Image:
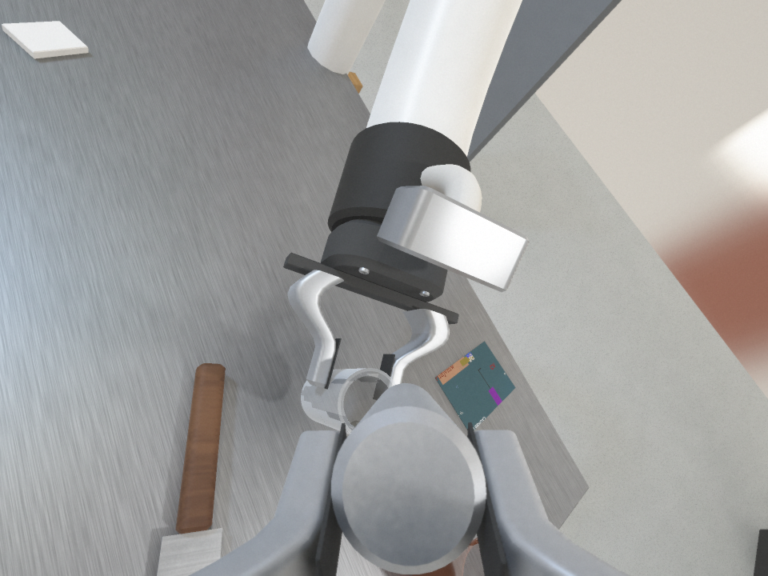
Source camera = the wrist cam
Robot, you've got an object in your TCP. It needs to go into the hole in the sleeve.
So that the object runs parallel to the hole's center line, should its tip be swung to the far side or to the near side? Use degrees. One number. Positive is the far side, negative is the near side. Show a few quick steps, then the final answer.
Tip at (405, 415)
50 mm back along its center line: (406, 443)
If it were straight, that would be at (507, 435)
The difference has a component of 82.6 px to the near side
At about 3.46 px/mm, that's 82.6 / 3.46 = 23.9 mm
Its tail end leans asin(23.9 / 50) = 29° that way, so its tip points to the far side
Final answer: -29
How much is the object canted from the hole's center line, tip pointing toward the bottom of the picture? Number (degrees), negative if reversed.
-6
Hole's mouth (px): (370, 403)
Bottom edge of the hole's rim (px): (365, 431)
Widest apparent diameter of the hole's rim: 56 px
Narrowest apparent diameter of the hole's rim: 48 px
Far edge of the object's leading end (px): (431, 421)
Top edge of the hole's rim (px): (374, 376)
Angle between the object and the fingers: 35°
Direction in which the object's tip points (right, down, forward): [0.06, 0.20, 0.98]
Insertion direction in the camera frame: [-0.44, 0.20, 0.88]
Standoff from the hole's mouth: 31.8 mm
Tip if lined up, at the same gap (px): (406, 409)
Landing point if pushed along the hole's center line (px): (369, 408)
